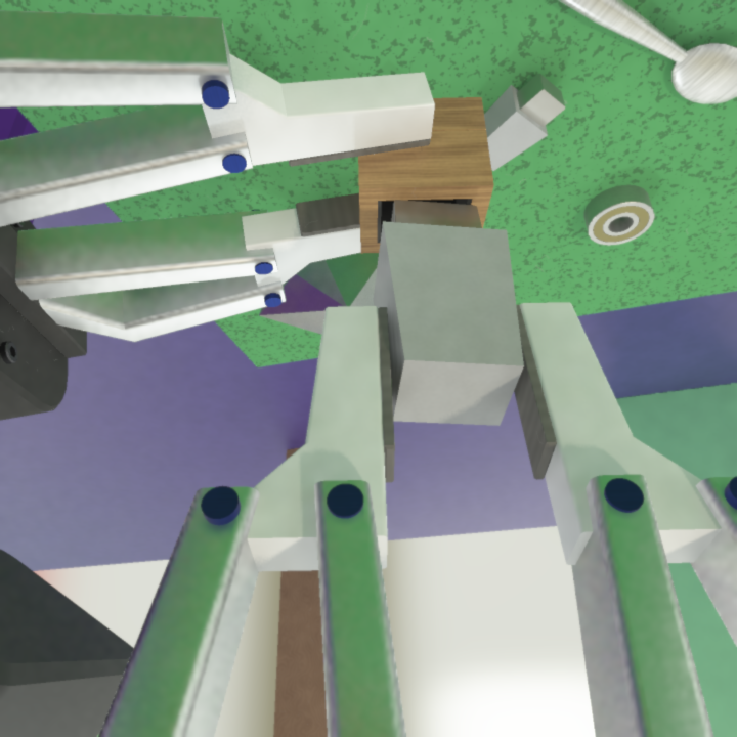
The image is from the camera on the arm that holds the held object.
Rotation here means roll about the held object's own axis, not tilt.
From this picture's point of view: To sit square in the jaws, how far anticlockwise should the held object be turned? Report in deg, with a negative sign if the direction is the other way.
6
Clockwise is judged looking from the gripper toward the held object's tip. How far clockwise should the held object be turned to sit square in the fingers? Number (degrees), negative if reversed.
-6
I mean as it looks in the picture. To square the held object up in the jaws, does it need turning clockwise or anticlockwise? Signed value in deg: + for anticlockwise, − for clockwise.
6
